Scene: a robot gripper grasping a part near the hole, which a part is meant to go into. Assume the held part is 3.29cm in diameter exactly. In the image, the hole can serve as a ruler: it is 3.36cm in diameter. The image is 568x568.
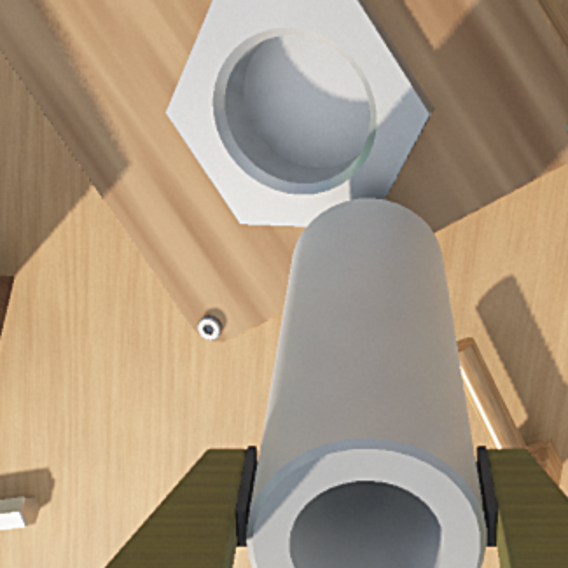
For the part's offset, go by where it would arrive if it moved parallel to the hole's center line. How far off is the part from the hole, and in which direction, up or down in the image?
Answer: 32 mm down
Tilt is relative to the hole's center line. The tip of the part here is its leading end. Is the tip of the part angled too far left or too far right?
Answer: Too far left
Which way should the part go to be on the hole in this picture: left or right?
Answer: left
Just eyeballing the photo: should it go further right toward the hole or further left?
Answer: It should go further left.
